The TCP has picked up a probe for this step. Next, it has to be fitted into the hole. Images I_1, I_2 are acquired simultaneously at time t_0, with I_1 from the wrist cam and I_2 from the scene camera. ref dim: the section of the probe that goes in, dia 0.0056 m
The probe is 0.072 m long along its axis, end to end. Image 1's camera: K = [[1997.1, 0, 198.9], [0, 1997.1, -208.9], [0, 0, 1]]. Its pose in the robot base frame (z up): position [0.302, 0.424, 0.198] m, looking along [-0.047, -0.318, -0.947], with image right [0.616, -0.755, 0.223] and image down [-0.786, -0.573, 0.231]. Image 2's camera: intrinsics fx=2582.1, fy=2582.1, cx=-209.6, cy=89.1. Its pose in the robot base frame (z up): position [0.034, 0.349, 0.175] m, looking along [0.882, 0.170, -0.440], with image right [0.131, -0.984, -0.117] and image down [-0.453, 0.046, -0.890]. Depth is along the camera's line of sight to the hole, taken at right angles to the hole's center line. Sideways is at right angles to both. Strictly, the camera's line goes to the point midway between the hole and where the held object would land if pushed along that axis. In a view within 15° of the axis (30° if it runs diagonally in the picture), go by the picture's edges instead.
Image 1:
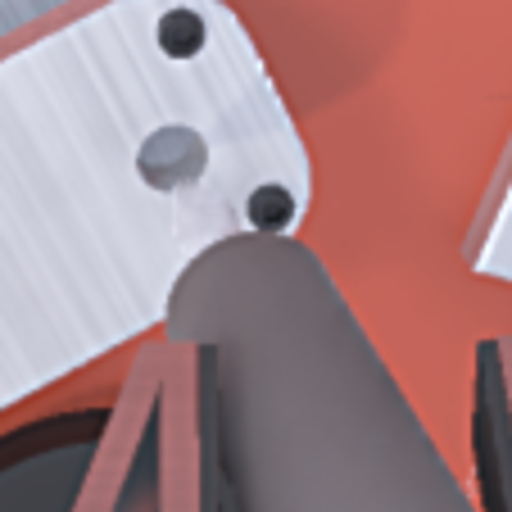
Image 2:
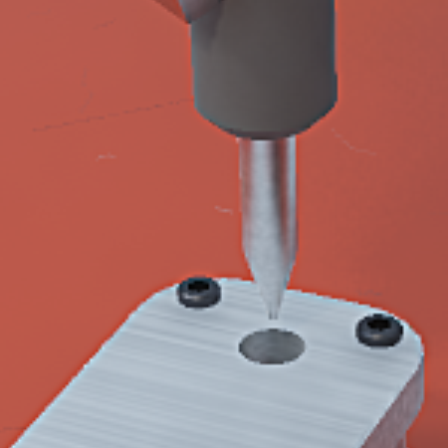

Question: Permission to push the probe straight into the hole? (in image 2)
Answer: Yes. It's lined up and straight, so guide it straight in.
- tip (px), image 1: (181, 178)
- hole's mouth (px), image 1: (172, 158)
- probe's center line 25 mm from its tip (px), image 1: (248, 308)
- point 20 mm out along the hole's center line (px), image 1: (222, 254)
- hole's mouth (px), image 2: (272, 346)
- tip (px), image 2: (273, 318)
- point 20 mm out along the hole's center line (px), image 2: (265, 178)
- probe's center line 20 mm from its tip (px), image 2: (266, 147)
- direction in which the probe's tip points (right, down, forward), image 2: [0.11, 0.89, 0.44]
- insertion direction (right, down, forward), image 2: [0.12, 0.89, 0.44]
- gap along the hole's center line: 3.7 mm
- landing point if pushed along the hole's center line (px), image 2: (274, 348)
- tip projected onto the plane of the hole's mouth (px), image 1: (172, 162)
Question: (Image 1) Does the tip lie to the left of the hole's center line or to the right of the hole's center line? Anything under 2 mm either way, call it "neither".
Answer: neither
